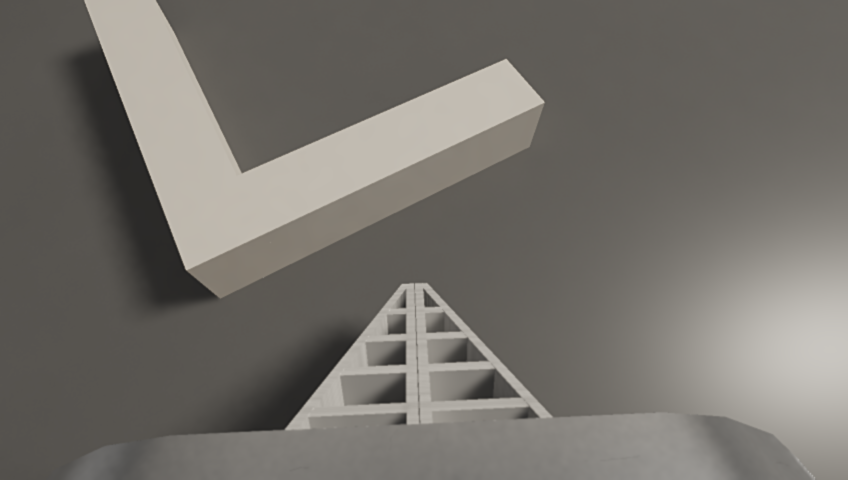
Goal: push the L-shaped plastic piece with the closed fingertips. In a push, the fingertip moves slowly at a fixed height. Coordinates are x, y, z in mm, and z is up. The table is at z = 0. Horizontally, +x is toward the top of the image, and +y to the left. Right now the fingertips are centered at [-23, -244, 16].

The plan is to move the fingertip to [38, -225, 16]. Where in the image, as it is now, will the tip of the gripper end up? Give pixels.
[353, 110]

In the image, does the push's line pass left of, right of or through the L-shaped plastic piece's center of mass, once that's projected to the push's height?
Right of it

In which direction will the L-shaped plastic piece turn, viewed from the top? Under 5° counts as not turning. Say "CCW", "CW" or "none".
CCW

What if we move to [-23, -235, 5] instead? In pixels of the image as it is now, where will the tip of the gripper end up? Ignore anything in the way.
[380, 316]

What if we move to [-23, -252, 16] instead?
[448, 304]

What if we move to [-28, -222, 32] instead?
[309, 304]

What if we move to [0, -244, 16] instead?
[415, 222]

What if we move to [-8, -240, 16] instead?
[401, 249]
